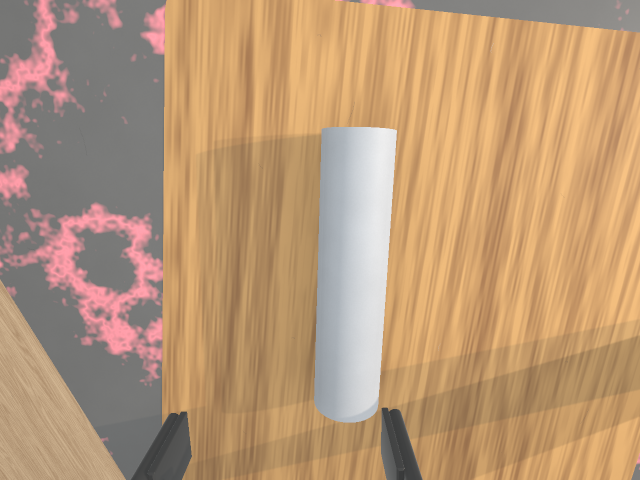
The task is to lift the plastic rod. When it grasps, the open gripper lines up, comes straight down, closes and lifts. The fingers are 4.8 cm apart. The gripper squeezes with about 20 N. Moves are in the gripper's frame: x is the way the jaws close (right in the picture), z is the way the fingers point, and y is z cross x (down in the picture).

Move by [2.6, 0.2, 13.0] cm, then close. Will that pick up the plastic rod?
Yes

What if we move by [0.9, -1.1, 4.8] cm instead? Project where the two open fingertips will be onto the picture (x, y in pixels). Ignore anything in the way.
[255, 315] and [385, 312]

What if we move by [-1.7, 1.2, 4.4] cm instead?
[186, 379] and [315, 376]
